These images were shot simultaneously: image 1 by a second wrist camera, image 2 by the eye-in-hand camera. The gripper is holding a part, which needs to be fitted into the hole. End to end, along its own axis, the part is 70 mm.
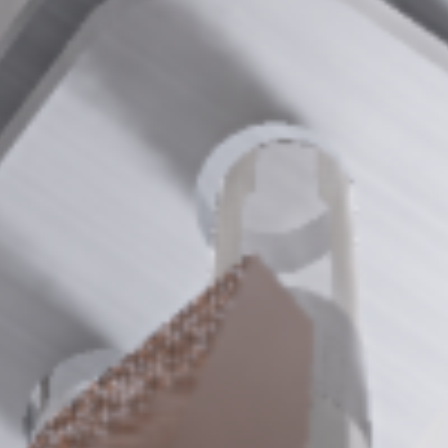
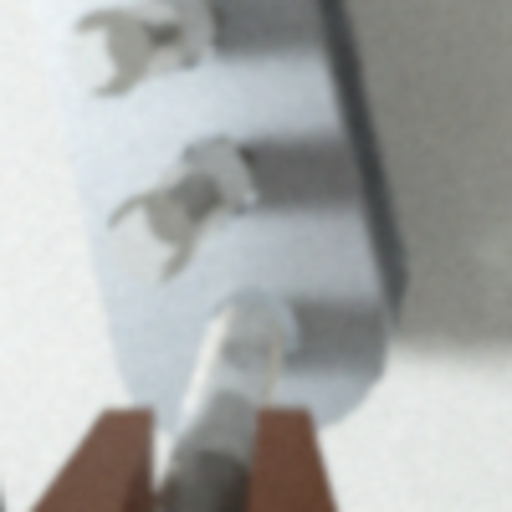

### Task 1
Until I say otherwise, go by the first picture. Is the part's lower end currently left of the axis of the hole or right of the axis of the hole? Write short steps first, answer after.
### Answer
Leading end at x=285, y=204, hole at x=273, y=199
Gap along the axis ≈ 0.7 mm
Pushed straight in, it lands at x=285, y=200
Its miss has a component of 11.5 px right
Scale that way ≈ 12.5 px/mm
Offset = 11.5 / 12.5 = 0.9 mm
=> Right
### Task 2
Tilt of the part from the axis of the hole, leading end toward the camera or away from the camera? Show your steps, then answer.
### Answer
If it were straight, the part would be seen about 24° from end-on
It's seen about 17° from end-on
Its tail end leans 24 - 17 = 7° toward the camera, so its leading end points away from the camera
=> Away
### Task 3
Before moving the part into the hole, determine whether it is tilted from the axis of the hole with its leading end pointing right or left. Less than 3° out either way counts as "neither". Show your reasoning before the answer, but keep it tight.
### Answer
Leading end at x=285, y=204
10 mm back along its center line: x=284, y=245
If it were straight, that would be at x=289, y=259
The difference has a component of 3.9 px left
At about 13.16 px/mm, that's 3.9 / 13.16 = 0.3 mm
Its tail end leans asin(0.3 / 10) = 2° that way, so its leading end points right
=> neither
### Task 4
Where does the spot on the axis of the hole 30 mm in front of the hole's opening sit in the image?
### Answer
x=285, y=379
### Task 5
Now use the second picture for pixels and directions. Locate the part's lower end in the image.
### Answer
x=247, y=336
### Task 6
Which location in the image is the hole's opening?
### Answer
x=253, y=330
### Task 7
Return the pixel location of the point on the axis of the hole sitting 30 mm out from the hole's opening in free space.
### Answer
x=209, y=400
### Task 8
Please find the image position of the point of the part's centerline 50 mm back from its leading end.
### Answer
x=210, y=488
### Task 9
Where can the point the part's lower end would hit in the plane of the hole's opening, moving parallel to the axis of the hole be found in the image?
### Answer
x=248, y=334
